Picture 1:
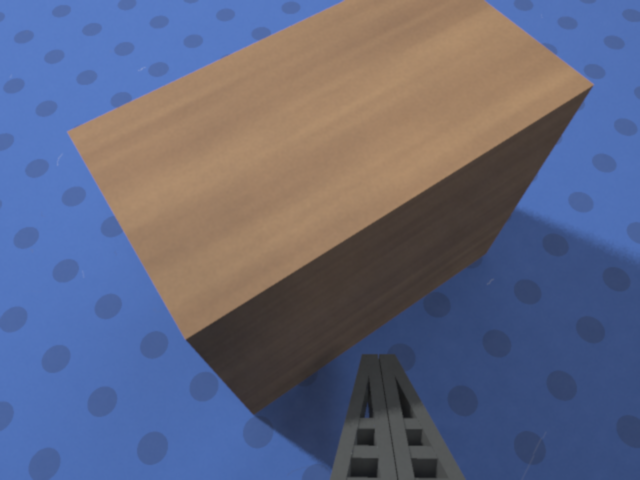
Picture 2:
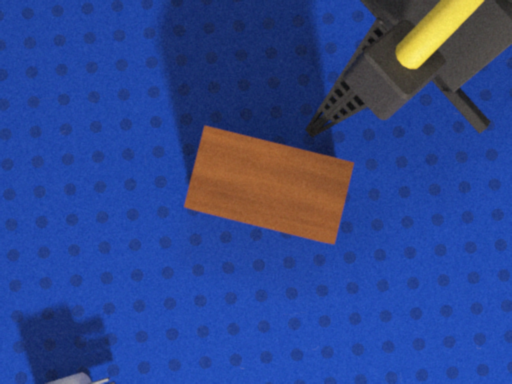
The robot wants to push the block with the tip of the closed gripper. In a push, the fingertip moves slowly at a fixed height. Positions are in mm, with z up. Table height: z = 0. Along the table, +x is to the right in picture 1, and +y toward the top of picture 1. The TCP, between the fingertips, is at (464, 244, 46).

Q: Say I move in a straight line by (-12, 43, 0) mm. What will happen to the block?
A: It slides, and turns clockwise by about 15° (seen from above).

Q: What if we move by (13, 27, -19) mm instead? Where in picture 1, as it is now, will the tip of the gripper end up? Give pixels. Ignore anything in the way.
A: (414, 282)

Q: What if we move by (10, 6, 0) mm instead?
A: (422, 338)
